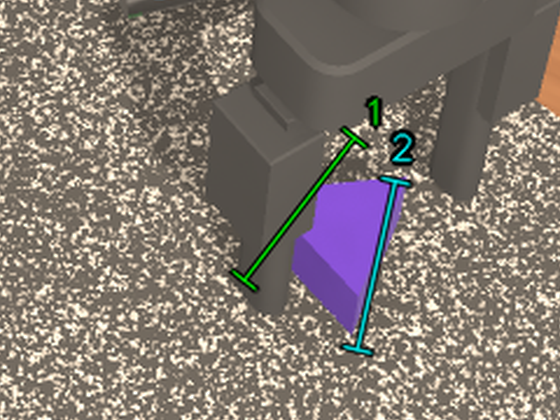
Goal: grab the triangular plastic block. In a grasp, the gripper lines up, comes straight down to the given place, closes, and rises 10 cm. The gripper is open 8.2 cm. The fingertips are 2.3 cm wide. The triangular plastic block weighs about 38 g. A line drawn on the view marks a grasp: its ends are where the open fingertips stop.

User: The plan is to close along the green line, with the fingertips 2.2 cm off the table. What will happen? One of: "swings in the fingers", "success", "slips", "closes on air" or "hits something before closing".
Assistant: slips
